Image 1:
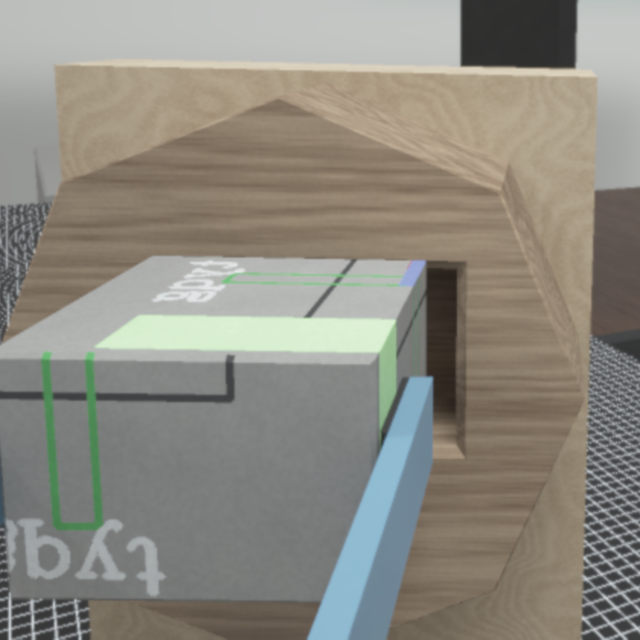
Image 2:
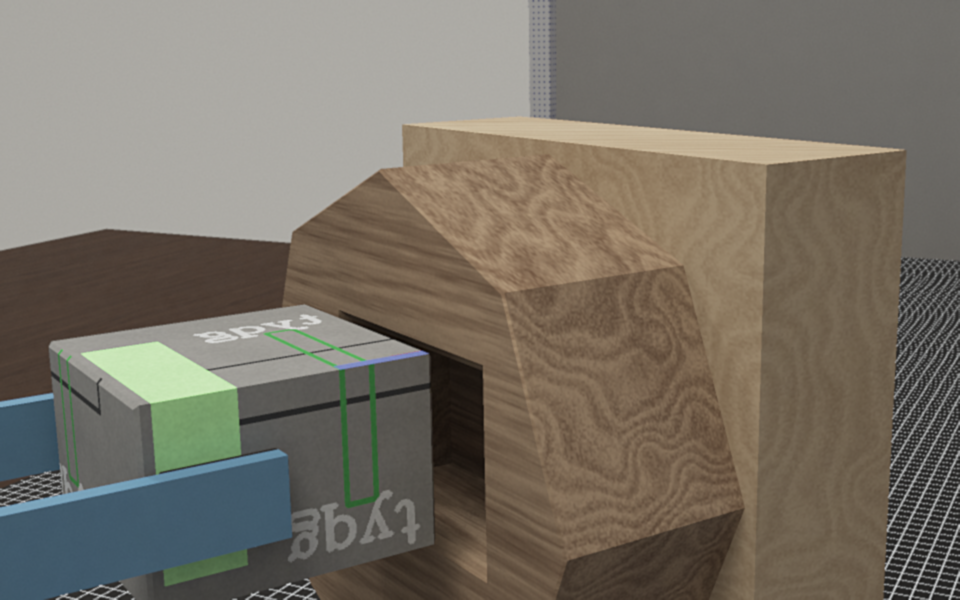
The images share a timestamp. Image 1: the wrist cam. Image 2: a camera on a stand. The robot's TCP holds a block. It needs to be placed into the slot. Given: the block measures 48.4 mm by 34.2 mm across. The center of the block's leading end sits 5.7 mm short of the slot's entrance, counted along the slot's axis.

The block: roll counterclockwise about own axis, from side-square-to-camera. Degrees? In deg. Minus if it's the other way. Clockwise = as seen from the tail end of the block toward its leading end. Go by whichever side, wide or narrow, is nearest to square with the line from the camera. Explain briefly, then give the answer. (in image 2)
Across its leading end, its midline runs from (365, 330) to (371, 498)
Square to the camera, that would run from (351, 329) to (385, 502)
So it's rolled about 19° clockwise
So: -19

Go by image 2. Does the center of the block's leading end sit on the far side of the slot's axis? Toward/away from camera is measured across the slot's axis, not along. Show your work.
Image 2: leading end at (368, 415), slot at (407, 436)
Image 1: leading end at (293, 348), slot at (324, 359)
Let g be the gap along the axis, d the offset away from image 2's camera, and s the offset downward in image 2
s ≈ -5.3 mm
In image 2 it looks 6.3 mm out along the axis: 0.89 g + 0.46 d + 0.01 s = 6.3
In image 1 it looks -5.8 mm across the axis (right is positive): -0.6 d + 0.8 s = -5.8
Solving: g = 5.8 mm, d = 2.6 mm
So: yes

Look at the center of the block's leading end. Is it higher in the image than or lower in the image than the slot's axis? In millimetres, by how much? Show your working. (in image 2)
Leading end at (368, 415), slot at (407, 436)
Gap along the axis ≈ 5.7 mm
Pushed straight in, it lands at (395, 410)
Its miss has a component of 28.0 px up in the image
Scale that way ≈ 5.33 px/mm
Offset = 28.0 / 5.33 = 5.3 mm
So: 5.3 mm higher
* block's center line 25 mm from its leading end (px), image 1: (250, 403)
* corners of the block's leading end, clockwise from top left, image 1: (159, 258), (422, 263), (422, 435), (167, 431)
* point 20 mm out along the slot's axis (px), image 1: (296, 401)
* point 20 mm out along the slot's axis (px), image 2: (310, 457)
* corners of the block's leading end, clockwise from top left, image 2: (309, 308), (430, 356), (435, 537), (317, 464)
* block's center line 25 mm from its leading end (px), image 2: (243, 440)
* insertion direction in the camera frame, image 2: [0.84, -0.13, 0.53]
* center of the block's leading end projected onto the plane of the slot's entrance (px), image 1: (301, 338)
